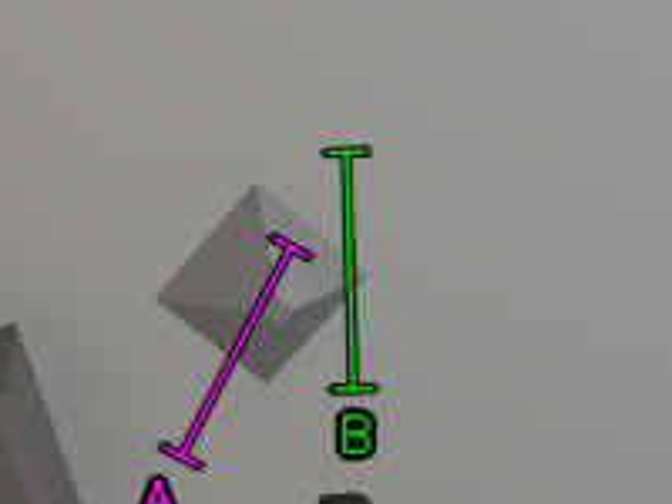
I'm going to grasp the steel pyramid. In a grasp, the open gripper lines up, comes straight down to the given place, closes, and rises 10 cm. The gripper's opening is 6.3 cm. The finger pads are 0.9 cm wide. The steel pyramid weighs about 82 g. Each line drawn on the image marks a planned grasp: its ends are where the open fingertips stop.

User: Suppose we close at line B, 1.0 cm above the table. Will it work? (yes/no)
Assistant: no
